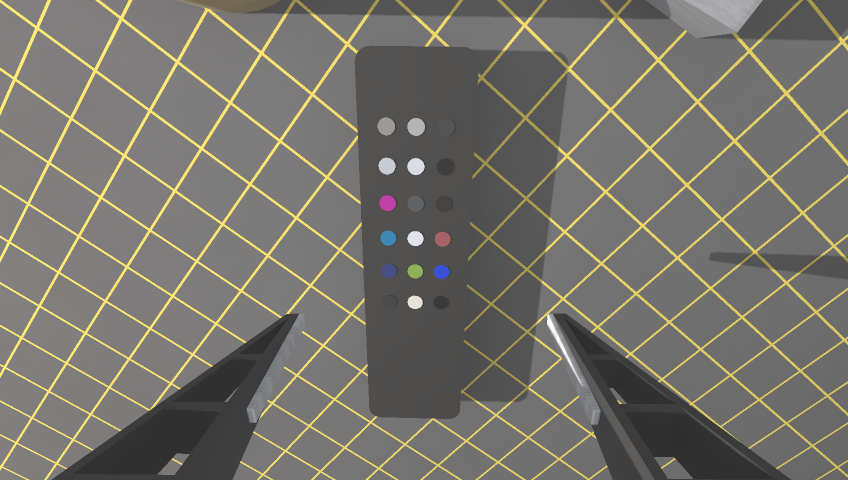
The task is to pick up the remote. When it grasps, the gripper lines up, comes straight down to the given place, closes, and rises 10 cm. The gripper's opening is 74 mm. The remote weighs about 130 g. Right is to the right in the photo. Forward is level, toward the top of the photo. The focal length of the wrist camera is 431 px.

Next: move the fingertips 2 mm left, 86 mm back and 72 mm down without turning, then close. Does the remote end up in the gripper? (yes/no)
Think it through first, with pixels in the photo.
Open fingertips: [354, 386] and [492, 386]
Their height above the table: 10 mm
Way in: clear.
The fingers overlap it by 9 mm from their tips.
Width at the pads: 46 mm
Once gripped, the pads press on it head-on.
Weight: about 130 g
Center of mass: [416, 254], 76 mm horizontally from the middle of where it's gripped
The pads can hold that.
Answer: yes
